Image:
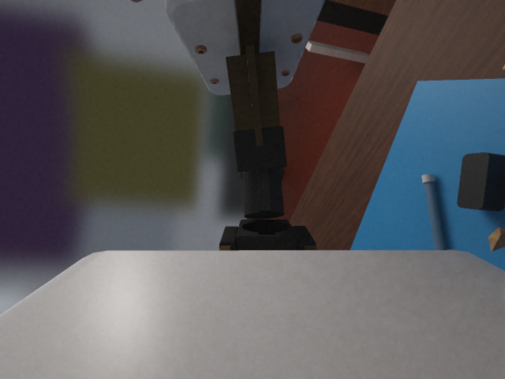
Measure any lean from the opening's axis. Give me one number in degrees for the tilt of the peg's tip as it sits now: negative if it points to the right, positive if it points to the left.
-3.7°

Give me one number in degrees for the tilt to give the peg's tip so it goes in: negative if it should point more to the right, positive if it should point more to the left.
+3.7°

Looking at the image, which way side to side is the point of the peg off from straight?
Right

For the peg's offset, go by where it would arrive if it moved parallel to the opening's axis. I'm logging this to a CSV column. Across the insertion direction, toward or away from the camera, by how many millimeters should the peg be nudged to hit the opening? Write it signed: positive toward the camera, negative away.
7

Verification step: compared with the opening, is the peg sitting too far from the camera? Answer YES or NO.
YES

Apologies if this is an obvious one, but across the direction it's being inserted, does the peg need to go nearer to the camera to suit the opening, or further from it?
nearer

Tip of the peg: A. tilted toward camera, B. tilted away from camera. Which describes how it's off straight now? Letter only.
A

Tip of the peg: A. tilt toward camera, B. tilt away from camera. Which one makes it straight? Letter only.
B

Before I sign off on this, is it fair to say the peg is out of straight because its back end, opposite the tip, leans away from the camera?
Yes
